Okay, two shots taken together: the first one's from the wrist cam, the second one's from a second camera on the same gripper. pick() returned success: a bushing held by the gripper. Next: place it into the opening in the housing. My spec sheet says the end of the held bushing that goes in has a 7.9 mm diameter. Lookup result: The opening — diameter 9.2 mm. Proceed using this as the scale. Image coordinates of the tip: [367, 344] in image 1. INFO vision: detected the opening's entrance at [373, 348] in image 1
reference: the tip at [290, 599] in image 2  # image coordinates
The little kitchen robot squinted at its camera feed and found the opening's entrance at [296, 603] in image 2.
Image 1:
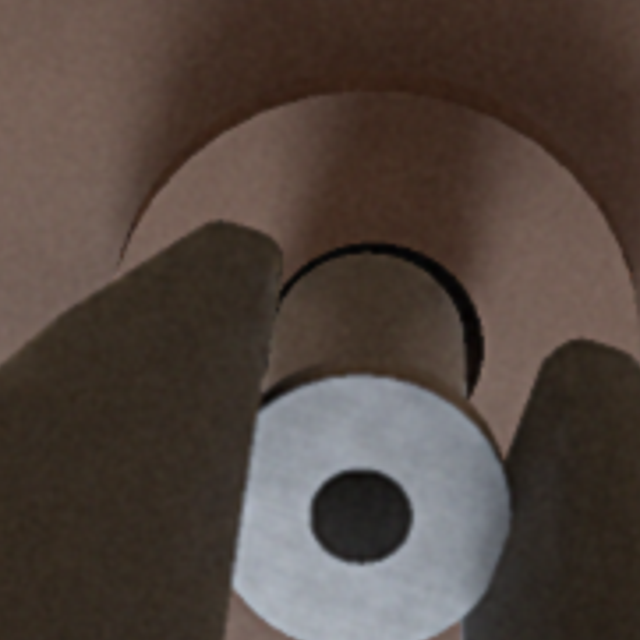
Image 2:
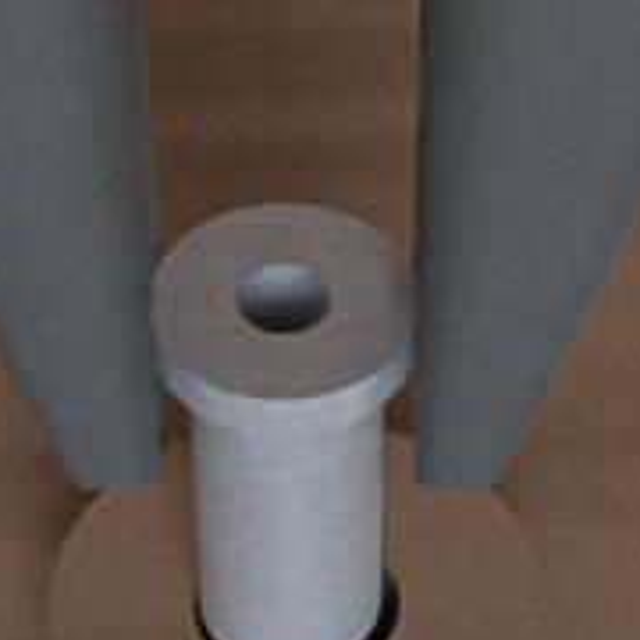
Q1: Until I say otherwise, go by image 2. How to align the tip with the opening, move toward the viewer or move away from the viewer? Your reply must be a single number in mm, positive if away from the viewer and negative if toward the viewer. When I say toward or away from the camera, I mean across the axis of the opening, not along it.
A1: -0.1
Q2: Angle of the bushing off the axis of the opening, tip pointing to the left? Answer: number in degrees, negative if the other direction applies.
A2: 0.0
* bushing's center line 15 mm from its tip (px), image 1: [362, 481]
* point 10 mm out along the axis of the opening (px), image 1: [370, 435]
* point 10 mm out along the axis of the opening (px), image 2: [293, 449]
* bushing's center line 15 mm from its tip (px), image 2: [285, 360]
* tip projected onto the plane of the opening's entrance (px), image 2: [290, 601]
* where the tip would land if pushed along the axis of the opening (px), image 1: [367, 343]
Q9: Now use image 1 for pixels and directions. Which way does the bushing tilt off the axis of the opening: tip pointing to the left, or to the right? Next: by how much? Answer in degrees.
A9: 0.0°
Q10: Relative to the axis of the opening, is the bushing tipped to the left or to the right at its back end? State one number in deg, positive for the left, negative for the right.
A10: 0.0
